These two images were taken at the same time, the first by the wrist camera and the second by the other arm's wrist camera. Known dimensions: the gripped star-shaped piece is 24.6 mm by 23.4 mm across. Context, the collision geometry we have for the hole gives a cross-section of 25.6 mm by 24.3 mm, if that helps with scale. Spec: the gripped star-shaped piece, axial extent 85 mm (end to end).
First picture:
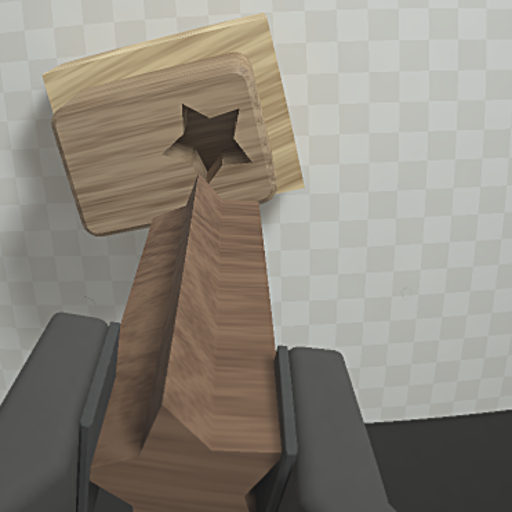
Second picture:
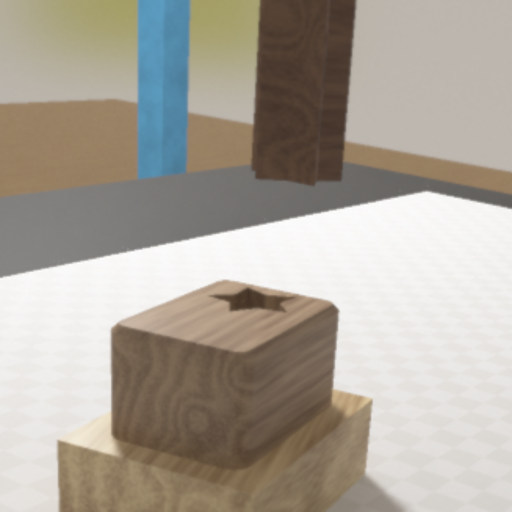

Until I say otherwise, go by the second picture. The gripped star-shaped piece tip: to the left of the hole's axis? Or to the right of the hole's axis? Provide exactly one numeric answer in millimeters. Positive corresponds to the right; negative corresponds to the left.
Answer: 8.7

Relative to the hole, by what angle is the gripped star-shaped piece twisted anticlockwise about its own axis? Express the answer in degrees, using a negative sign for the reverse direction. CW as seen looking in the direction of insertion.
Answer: -22

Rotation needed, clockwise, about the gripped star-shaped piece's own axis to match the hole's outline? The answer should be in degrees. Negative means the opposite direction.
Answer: -22

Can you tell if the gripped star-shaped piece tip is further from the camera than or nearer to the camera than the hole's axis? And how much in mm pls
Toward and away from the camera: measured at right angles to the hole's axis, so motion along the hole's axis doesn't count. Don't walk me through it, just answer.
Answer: Nearer, 4.8 mm

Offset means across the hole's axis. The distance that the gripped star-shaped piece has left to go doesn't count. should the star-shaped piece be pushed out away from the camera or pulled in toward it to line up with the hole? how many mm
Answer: pushed out away from the camera, 4.8 mm
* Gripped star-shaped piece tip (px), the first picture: [208, 225]
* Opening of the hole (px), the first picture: [207, 144]
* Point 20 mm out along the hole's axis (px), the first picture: [203, 165]
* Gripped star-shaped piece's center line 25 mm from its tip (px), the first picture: [204, 272]
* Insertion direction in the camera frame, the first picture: [0.10, -0.31, 0.94]
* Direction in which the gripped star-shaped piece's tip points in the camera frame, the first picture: [0.08, -0.30, 0.95]
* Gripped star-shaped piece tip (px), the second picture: [293, 177]
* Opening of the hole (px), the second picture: [253, 300]
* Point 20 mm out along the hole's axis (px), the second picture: [257, 229]
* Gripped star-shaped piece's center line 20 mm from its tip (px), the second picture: [298, 97]
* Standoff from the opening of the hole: 35.5 mm
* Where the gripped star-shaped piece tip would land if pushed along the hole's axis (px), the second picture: [285, 307]
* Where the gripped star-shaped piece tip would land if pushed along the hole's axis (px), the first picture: [215, 177]
